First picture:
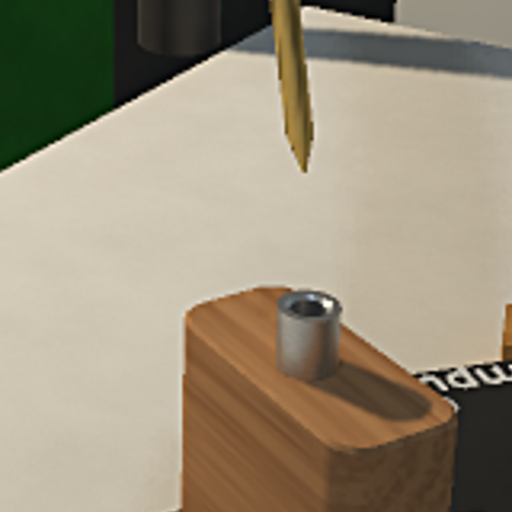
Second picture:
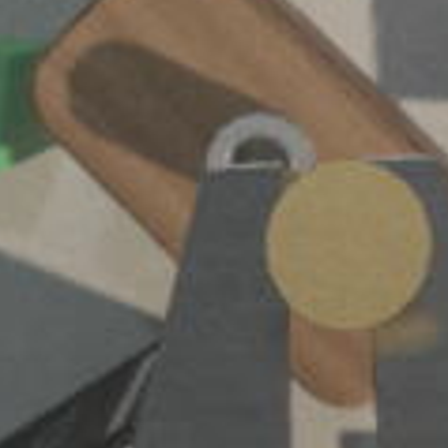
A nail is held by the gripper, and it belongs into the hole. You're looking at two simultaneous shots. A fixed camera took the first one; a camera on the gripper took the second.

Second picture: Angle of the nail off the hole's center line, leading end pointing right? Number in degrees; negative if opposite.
-8
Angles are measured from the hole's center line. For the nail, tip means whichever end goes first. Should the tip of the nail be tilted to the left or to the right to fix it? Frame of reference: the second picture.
The tip should be tilted to the right.
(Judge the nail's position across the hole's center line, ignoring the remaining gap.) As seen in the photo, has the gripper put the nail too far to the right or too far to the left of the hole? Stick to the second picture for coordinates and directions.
It has put it too far to the right.
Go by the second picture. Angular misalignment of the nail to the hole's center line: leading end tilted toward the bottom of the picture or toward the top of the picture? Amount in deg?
2° down
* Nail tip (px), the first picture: (304, 172)
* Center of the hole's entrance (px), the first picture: (309, 305)
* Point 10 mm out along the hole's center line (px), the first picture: (311, 252)
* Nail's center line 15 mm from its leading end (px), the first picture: (294, 87)
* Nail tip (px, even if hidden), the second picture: (266, 185)
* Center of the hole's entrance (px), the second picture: (259, 168)
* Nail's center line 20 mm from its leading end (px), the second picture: (293, 204)
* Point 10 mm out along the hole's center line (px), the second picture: (255, 177)
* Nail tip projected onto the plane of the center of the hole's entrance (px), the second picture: (275, 161)
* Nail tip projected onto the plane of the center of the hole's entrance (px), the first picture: (298, 306)
